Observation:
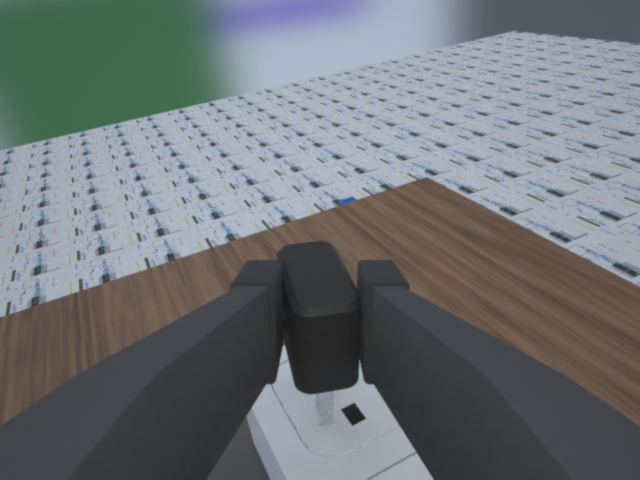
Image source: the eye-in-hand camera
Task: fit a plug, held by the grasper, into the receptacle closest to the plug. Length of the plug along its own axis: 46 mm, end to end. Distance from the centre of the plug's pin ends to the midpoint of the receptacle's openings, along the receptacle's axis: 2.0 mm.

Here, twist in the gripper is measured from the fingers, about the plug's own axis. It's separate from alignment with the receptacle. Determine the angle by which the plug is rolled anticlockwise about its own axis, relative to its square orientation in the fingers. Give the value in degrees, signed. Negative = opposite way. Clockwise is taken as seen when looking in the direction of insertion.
13
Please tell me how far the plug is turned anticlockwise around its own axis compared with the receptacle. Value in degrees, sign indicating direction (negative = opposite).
-14
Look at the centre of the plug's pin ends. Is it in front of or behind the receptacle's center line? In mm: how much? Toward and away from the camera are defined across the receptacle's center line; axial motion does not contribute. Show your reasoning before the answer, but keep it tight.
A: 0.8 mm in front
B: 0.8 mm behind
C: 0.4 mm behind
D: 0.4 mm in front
Lower end at [316, 391], receptacle at [336, 390]
Gap along the axis ≈ 2.0 mm
Pushed straight in, it lands at [317, 395]
Its miss has a component of 1.9 px toward the viewer
Scale that way ≈ 2.38 px/mm
Offset = 1.9 / 2.38 = 0.8 mm
So: A
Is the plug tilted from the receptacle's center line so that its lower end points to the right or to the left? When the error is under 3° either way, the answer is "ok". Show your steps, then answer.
Lower end at [316, 391]
30 mm back along its center line: [316, 316]
If it were straight, that would be at [303, 319]
The difference has a component of 12.8 px to the right
At about 3.43 px/mm, that's 12.8 / 3.43 = 3.7 mm
Its back end leans asin(3.7 / 30) = 7° that way, so its lower end points to the left
So: left
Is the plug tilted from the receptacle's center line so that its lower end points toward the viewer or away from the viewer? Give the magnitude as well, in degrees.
1° toward
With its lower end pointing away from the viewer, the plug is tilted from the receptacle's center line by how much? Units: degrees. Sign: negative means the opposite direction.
-1
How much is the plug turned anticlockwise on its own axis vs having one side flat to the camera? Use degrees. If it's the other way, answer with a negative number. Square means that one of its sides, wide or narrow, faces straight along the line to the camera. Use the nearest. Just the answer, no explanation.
12
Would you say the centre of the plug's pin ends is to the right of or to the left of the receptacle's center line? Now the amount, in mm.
6.4 mm left
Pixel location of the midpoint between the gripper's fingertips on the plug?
[319, 304]
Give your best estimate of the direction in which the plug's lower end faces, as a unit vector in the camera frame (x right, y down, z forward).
[0.00, 0.88, 0.48]
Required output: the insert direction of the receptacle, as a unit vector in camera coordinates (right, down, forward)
[0.12, 0.85, 0.50]
